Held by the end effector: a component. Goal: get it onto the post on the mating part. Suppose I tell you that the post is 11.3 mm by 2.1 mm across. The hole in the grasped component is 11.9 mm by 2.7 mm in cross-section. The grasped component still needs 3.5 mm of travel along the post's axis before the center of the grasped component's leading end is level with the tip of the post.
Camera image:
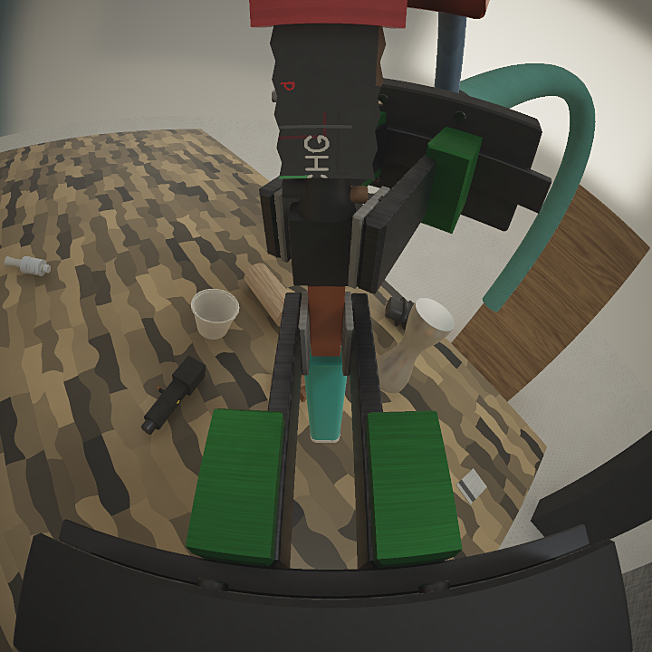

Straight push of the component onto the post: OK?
Yes. It's lined up and straight, so guide it straight on.
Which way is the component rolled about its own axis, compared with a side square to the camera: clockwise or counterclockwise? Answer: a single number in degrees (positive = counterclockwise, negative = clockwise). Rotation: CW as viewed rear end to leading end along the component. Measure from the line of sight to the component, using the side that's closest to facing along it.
0
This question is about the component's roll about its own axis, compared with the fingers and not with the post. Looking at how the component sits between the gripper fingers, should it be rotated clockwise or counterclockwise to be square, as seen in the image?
Clockwise
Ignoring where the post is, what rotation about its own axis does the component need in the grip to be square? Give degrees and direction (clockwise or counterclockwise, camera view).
29° clockwise
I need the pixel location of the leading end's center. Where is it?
(326, 275)
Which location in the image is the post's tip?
(326, 284)
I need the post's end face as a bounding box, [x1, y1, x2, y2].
[307, 281, 345, 286]
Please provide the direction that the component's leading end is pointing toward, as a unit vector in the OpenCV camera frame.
[0.00, 0.63, 0.78]
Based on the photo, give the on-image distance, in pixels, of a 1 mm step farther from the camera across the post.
2.3
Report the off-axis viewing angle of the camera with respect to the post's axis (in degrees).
46
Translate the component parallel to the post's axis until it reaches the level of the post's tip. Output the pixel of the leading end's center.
(326, 284)
